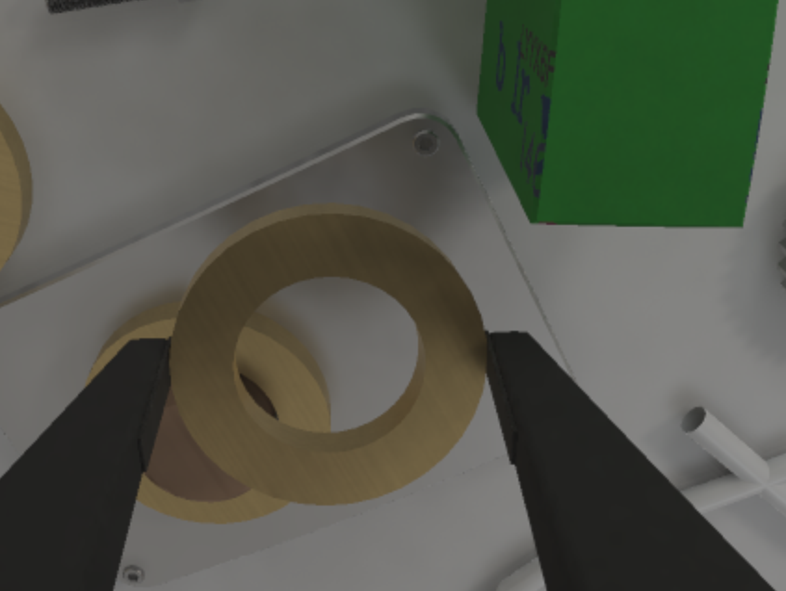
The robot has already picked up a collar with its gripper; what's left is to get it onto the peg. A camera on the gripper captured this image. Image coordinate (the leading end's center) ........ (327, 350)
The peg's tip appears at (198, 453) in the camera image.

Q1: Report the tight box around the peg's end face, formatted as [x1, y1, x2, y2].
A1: [139, 402, 259, 500]

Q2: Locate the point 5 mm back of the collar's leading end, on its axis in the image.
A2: (329, 362)

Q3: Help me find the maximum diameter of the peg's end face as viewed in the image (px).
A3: 122

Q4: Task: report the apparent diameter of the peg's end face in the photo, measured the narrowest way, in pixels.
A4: 95

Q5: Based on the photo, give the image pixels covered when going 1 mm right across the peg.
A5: 5.7

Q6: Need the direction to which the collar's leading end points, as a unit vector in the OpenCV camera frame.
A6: [-0.11, -0.06, 0.99]

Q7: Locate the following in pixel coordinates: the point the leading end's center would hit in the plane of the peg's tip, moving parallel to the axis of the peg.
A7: (327, 311)

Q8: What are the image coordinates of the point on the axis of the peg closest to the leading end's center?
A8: (189, 497)

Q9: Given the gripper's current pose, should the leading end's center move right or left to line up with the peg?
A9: left

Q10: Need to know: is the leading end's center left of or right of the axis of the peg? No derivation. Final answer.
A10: right

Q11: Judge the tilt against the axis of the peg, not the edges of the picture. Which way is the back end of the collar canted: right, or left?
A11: It's canted right.

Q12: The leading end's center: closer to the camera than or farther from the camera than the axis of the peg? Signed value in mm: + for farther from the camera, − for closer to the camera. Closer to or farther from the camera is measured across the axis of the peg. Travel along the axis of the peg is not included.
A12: -32

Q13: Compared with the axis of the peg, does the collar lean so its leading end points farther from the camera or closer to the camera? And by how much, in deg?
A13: 9° farther

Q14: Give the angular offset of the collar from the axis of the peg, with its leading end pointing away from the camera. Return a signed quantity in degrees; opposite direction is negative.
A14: 9
